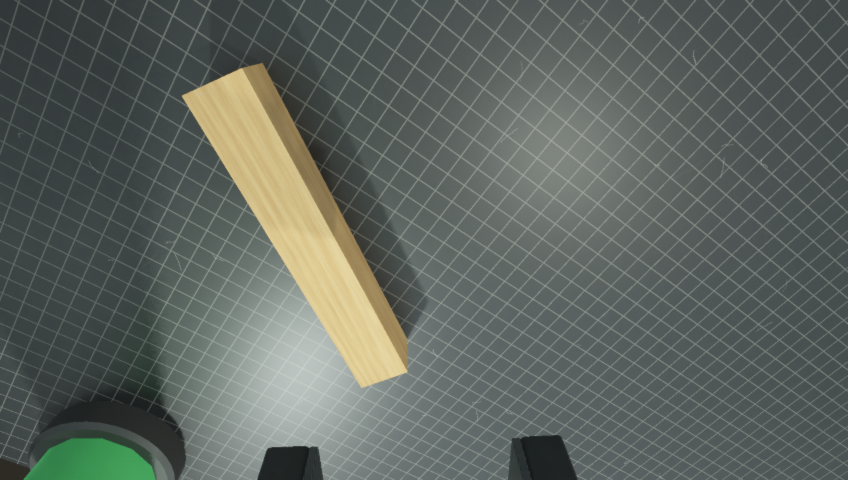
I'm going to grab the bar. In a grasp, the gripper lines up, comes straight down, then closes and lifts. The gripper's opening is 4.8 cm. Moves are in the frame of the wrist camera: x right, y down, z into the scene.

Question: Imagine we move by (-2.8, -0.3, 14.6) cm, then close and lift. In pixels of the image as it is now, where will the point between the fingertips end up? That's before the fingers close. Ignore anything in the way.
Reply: (372, 338)

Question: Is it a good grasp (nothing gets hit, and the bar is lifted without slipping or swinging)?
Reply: Yes.

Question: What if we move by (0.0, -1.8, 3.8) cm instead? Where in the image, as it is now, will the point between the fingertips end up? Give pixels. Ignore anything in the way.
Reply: (418, 363)

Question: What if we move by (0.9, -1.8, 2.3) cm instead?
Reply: (446, 377)

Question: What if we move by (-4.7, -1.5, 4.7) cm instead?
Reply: (290, 365)

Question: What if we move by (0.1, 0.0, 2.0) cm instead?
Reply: (420, 439)
